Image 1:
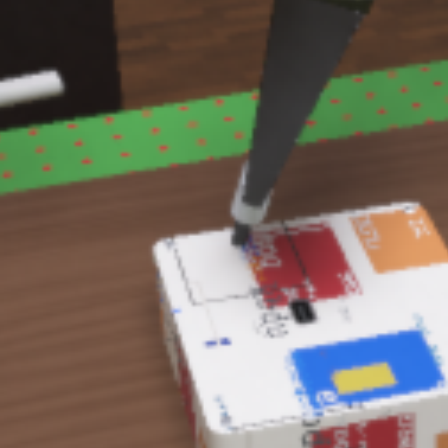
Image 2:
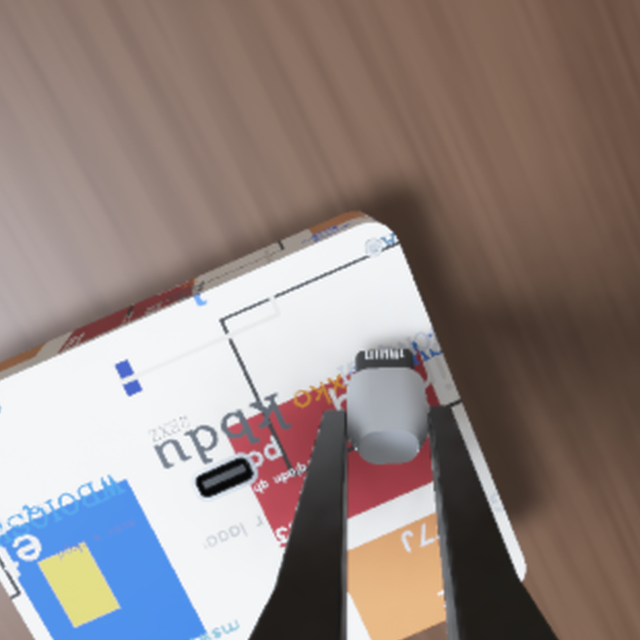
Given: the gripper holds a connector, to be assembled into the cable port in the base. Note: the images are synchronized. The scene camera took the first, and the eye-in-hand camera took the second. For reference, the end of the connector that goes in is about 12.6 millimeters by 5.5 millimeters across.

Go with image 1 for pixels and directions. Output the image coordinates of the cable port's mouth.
[302, 311]
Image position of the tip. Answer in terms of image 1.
[240, 235]
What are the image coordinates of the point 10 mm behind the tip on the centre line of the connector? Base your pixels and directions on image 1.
[246, 214]
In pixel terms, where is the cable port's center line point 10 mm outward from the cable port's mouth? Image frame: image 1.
[301, 285]
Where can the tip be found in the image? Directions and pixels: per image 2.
[384, 360]
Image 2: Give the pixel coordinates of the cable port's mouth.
[224, 477]
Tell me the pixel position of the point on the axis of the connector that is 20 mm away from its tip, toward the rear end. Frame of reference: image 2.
[386, 409]
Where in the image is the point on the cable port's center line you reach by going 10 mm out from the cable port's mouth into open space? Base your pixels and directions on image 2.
[224, 492]
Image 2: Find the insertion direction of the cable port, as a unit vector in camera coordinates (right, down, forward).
[-0.14, -0.29, 0.95]
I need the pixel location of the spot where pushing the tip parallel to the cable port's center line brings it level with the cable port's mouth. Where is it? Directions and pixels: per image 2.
[381, 355]
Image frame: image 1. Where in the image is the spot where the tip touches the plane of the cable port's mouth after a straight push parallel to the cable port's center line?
[240, 247]
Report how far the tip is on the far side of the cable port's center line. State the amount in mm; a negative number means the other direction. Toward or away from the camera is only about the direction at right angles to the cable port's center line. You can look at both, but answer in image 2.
-17.8
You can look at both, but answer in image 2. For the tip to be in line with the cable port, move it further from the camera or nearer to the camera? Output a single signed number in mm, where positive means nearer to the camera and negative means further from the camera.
-17.8
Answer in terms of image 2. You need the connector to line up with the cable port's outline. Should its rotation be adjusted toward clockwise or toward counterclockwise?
It should be adjusted toward counterclockwise.
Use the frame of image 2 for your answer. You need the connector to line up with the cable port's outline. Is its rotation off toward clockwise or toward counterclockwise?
It's off toward clockwise.
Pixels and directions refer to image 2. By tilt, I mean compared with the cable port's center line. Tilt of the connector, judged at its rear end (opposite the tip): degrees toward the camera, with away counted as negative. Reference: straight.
-15.9°
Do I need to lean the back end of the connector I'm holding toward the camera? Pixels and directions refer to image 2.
Yes.
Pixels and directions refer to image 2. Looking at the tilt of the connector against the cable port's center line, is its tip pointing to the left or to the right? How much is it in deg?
10.6° right
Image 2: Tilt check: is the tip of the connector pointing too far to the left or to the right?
right
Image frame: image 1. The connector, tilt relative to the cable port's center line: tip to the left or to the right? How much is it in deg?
16.0° left
